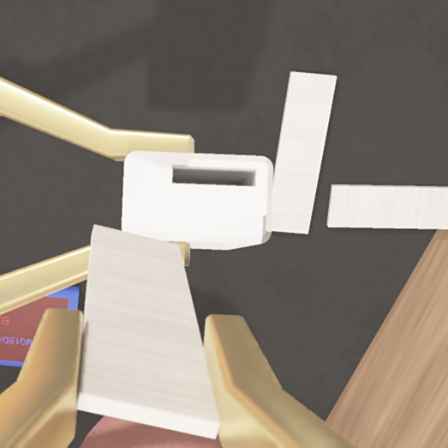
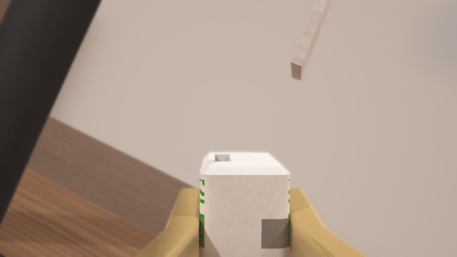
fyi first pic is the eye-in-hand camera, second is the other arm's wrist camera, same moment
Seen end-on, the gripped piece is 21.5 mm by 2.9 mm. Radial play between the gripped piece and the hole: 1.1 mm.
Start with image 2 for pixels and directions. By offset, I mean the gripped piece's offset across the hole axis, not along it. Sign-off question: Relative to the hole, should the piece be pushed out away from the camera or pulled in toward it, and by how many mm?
Out away from the camera, 20 mm

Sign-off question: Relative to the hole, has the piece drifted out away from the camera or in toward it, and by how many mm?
In toward the camera, 20 mm

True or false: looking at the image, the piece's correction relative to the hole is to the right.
False

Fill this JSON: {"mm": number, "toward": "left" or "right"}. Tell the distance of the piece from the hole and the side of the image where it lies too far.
{"mm": 22, "toward": "right"}

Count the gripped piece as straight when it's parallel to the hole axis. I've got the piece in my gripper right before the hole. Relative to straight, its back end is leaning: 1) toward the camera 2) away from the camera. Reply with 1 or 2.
2

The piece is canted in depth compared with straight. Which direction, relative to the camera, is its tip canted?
Toward the camera

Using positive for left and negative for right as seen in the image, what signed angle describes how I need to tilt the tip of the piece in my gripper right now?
-21°
